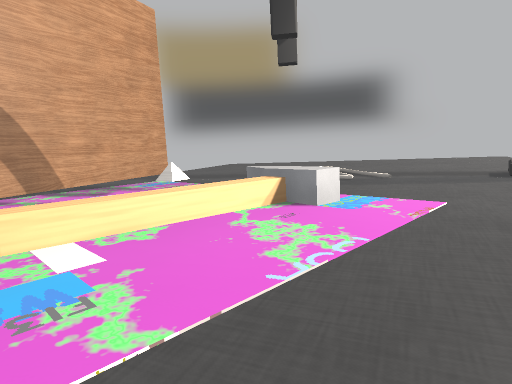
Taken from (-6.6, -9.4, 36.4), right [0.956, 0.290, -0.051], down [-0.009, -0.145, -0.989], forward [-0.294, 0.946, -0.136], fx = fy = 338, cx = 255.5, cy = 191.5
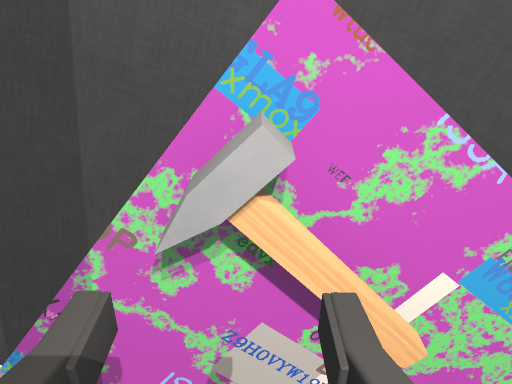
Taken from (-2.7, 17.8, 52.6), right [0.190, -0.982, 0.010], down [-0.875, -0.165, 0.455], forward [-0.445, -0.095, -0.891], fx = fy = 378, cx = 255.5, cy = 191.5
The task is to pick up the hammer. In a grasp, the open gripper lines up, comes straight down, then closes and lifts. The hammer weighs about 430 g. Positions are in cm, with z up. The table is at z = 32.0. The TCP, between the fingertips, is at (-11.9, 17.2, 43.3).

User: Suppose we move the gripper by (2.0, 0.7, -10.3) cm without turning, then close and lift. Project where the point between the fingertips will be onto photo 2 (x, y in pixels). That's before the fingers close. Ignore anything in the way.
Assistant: (225, 144)

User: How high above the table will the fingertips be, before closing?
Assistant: 1.0 cm

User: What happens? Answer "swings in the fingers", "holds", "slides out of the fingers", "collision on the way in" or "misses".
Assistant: collision on the way in
